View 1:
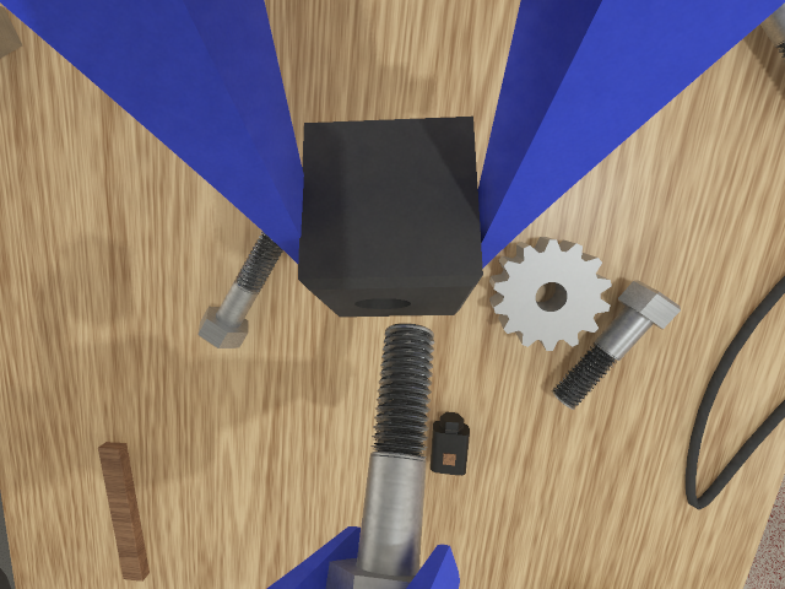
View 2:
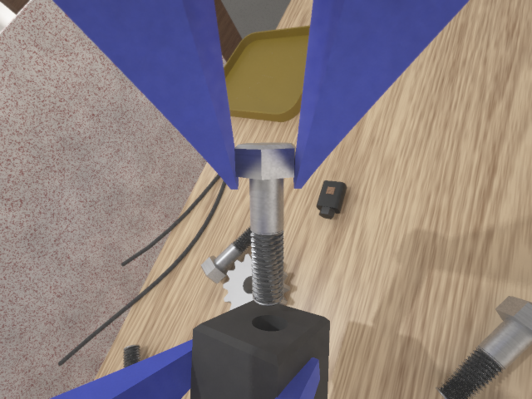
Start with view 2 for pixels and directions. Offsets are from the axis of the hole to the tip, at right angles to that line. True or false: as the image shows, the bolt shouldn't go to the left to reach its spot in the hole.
True
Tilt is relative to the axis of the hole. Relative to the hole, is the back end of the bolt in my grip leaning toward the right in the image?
No
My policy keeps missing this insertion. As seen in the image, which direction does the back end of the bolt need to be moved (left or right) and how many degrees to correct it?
Right, 2.4 degrees
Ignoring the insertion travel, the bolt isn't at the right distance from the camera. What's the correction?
Bring it closer to the camera.
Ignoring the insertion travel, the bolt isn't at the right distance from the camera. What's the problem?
It's too far from the camera.
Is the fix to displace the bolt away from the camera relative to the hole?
No
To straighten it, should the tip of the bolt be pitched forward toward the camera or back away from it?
The tip should be pitched forward toward the camera.
